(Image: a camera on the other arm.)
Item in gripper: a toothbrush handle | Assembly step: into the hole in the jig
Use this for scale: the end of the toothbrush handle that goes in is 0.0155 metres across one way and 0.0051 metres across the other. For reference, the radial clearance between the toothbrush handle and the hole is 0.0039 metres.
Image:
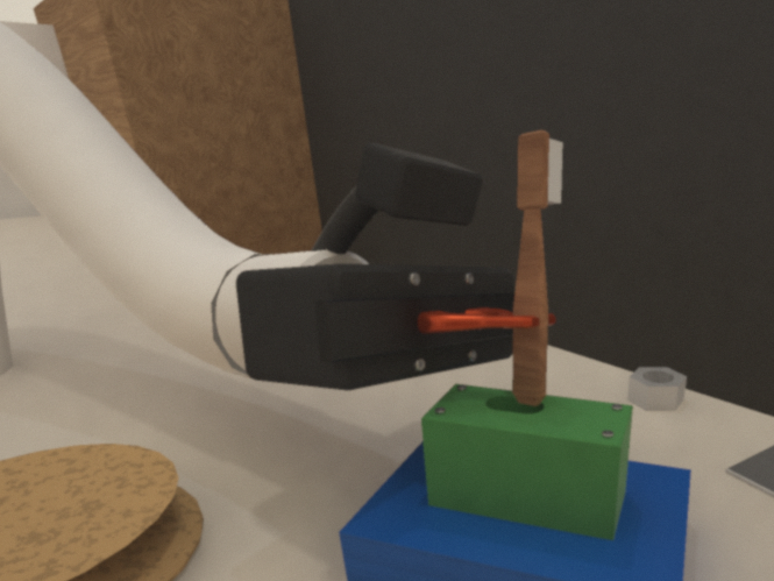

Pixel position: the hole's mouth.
(514, 404)

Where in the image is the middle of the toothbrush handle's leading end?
(528, 403)

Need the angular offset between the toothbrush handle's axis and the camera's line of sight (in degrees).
78

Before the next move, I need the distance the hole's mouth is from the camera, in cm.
22.5 cm

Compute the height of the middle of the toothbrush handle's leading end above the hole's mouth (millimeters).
0.9

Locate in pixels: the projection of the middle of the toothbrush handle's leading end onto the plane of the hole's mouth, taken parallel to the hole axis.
(528, 405)

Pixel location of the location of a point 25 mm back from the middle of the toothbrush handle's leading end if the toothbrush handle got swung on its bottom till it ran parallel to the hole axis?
(528, 342)

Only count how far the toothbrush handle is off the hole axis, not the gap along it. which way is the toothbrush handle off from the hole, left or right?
right

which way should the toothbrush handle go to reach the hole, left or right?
left

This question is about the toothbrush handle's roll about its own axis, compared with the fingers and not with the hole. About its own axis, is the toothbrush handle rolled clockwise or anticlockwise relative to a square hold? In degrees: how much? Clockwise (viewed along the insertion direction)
8 degrees clockwise

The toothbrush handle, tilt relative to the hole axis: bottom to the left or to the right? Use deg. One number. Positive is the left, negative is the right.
1

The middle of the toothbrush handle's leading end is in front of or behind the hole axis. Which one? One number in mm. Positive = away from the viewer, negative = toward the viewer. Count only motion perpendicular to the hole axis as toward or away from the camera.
-0.9

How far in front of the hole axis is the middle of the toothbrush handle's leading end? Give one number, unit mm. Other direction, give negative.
0.9

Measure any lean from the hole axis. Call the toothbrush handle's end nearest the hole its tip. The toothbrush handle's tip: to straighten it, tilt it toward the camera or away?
Away, by 14°.

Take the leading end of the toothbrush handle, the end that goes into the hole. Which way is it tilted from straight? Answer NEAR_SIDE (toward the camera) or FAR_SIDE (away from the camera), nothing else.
NEAR_SIDE

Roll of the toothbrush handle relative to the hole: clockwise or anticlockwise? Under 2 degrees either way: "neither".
clockwise
